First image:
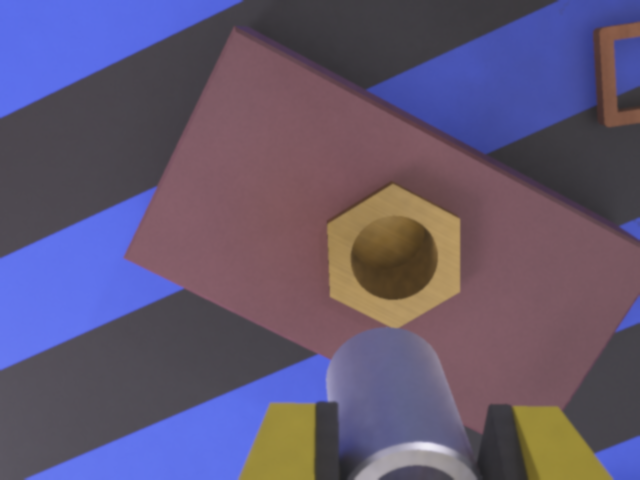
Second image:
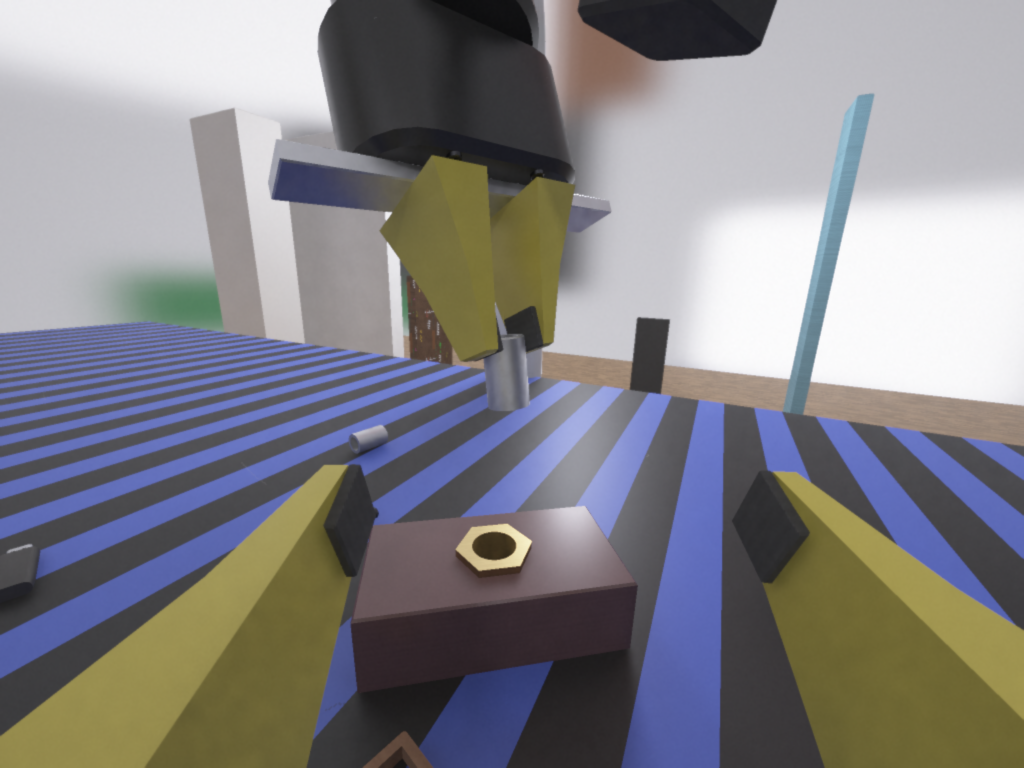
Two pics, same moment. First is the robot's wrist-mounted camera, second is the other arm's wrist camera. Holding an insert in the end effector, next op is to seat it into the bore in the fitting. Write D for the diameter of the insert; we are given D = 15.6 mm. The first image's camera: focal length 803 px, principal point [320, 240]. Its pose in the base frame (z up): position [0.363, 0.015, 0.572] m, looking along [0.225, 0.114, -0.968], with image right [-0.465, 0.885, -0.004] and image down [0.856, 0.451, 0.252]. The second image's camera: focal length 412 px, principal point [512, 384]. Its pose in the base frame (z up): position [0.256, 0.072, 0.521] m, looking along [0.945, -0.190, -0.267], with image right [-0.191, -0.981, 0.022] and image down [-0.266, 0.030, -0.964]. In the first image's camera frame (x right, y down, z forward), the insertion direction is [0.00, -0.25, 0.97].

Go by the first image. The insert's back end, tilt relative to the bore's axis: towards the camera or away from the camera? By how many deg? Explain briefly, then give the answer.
If it were straight, the insert would be seen about 25° from end-on
It's seen about 32° from end-on
Its back end leans 32 - 25 = 7° away from the camera, so its tip points towards the camera
Answer: Away, 7 deg
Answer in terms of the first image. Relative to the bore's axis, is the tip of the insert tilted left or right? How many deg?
Left, 1 deg
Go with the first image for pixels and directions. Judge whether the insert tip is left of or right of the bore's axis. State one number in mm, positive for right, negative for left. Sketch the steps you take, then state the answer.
Tip at [384, 379], bore at [394, 258]
Gap along the axis ≈ 57.9 mm
Pushed straight in, it lands at [363, 259]
Its miss has a component of 30.5 px left
Scale that way ≈ 4.91 px/mm
Offset = 30.5 / 4.91 = 6.2 mm
Answer: -6.2
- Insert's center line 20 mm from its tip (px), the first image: [405, 473]
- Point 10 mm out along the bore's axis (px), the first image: [398, 272]
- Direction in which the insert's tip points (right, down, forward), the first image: [-0.04, -0.36, 0.93]
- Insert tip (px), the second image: [509, 405]
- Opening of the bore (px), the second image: [494, 545]
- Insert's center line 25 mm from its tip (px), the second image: [502, 338]
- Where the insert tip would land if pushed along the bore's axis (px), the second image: [506, 538]
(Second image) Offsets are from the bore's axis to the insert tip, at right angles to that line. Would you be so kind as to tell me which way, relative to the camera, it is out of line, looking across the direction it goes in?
Away from the camera
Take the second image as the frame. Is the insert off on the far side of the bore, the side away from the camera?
Yes
